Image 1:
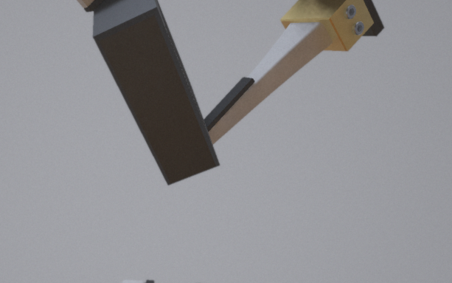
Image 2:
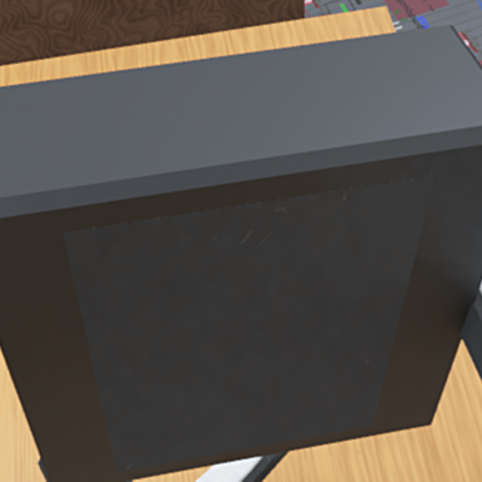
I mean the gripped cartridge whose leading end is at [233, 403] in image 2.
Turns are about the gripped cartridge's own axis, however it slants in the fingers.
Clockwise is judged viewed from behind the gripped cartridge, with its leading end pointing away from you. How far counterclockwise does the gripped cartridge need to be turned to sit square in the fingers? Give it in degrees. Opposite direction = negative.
-14.8
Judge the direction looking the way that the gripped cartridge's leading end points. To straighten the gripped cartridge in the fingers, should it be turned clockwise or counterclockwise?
clockwise
